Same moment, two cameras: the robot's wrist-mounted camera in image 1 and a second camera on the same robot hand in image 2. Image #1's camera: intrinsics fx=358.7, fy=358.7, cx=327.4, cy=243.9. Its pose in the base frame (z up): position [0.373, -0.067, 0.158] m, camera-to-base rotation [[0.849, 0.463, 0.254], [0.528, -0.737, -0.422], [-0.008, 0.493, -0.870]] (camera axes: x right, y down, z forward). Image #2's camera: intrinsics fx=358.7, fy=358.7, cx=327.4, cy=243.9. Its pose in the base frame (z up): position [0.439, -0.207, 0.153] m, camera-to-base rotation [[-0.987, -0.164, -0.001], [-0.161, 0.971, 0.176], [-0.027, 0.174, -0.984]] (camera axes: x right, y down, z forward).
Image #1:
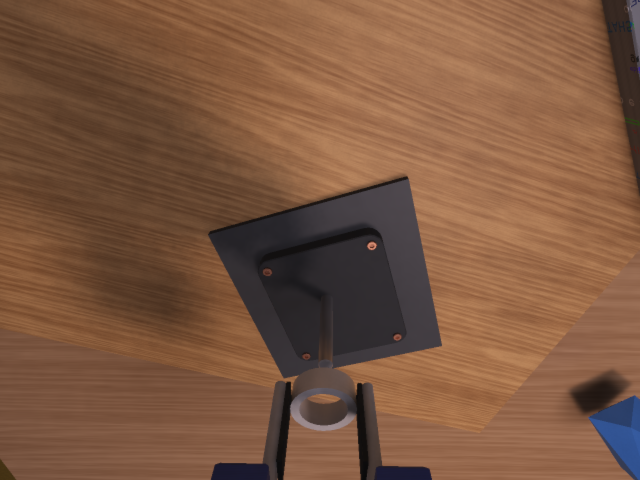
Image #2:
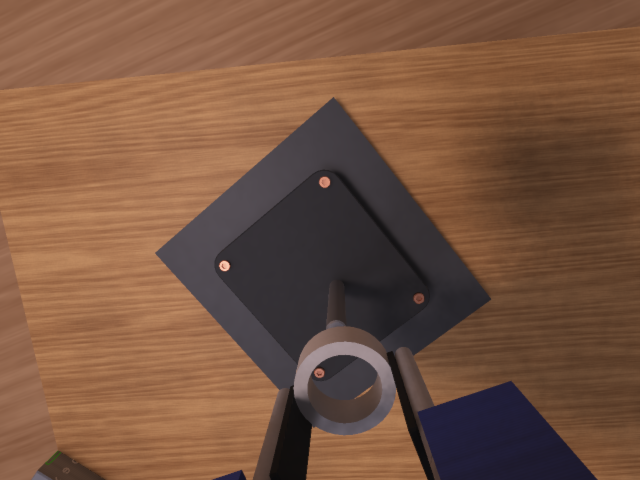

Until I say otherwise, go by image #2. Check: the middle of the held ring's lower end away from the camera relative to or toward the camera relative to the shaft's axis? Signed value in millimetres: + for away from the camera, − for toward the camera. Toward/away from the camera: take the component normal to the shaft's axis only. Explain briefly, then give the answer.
Image #2: leading end at [344, 369], shaft at [336, 330]
Image #1: leading end at [324, 388], shaft at [325, 365]
Let g be the gap along the axis, d the offset away from image #2's camera, and s the offset to the right in image #2
s ≈ 1.9 mm
In image #2 it looks 9.3 mm out along the axis: 0.4 g + 0.92 d - 0.02 s = 9.3
In image #1 it looks 8.0 mm out along the axis: 0.75 g - 0.62 d - 0.24 s = 8.0
Solving: g = 14.5 mm, d = 3.9 mm
So: 3.9
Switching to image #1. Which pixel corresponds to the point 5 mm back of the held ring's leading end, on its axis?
[323, 400]
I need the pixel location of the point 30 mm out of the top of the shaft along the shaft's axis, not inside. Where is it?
[324, 436]
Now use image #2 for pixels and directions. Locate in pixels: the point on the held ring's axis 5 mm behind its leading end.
[344, 380]
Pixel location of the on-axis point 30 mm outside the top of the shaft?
[335, 391]
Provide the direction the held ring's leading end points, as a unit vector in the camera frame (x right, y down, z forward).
[0.03, -0.17, 0.98]
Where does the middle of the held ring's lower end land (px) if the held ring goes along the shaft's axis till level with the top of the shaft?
[343, 343]
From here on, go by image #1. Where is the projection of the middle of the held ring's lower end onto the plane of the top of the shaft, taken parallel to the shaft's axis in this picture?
[324, 358]
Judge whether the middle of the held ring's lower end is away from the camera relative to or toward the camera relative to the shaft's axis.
Toward
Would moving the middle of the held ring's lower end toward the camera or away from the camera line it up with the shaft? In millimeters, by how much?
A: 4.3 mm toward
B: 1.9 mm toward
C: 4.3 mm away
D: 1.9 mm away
C
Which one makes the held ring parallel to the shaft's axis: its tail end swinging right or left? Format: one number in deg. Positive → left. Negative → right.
0
